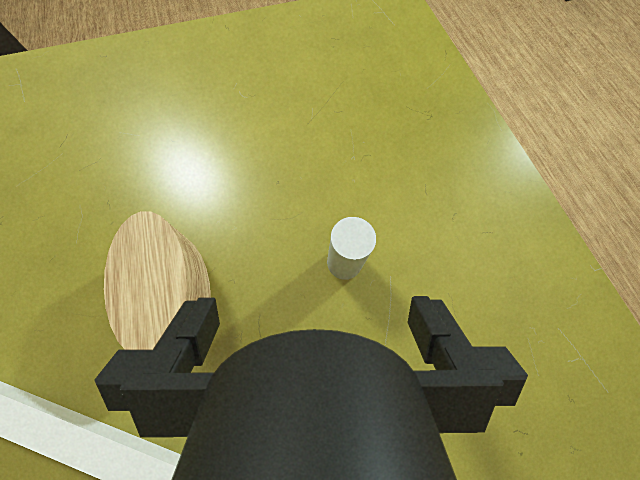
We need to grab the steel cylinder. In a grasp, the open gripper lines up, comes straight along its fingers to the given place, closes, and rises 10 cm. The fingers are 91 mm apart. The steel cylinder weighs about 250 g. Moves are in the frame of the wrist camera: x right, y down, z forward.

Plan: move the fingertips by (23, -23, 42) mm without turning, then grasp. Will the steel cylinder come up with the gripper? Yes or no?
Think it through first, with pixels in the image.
Open fingertips: (278, 256) and (424, 256)
Their height above the table: 45 mm
Way in: clear.
The fingers overlap it by 11 mm from their tips.
Width at the pads: 25 mm
Once gripped, the pads press on it about 15° from head-on.
Weight: about 250 g
Center of mass: (348, 251)
The pads can hold that.
Answer: Yes

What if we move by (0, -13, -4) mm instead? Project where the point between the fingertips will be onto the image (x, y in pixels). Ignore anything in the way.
(314, 283)

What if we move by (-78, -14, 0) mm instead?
(150, 281)

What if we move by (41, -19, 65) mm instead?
(374, 261)

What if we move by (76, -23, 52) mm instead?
(431, 256)

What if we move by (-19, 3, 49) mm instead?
(285, 296)

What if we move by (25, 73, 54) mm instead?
(354, 400)
